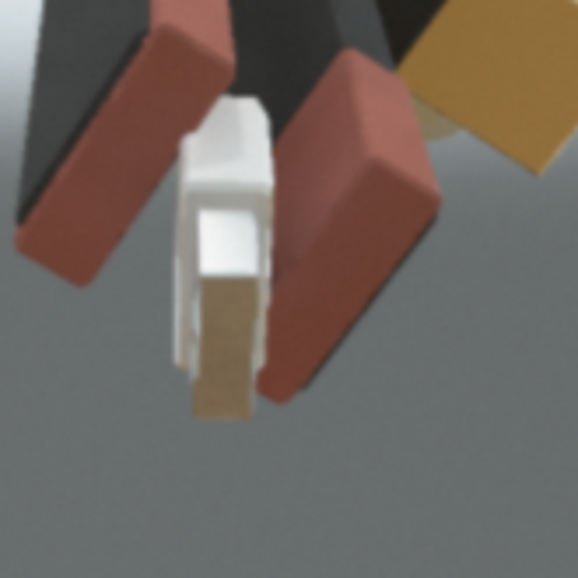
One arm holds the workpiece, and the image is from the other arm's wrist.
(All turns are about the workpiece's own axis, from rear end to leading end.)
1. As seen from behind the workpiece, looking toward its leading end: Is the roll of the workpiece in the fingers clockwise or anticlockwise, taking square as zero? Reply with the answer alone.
clockwise

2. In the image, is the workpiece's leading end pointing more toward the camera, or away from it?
toward
